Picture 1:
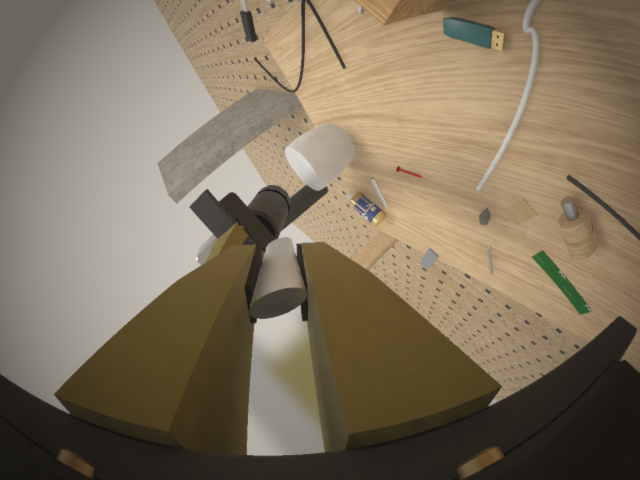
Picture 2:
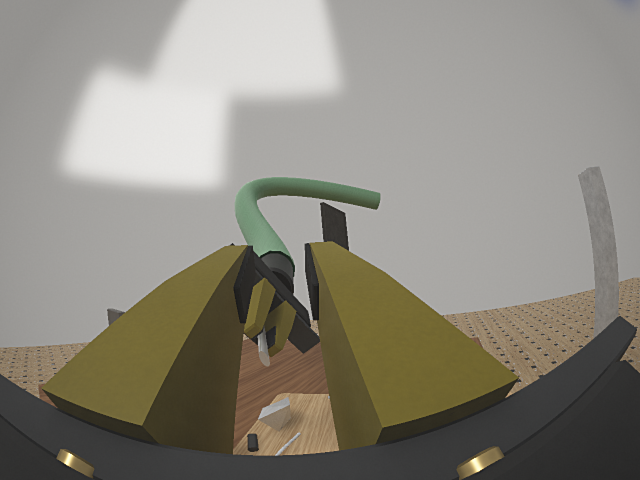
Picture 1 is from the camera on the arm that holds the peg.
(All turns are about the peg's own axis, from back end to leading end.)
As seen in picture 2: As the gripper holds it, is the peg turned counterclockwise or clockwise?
clockwise
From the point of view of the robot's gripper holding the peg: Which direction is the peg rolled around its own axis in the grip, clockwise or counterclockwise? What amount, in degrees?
counterclockwise, 19°
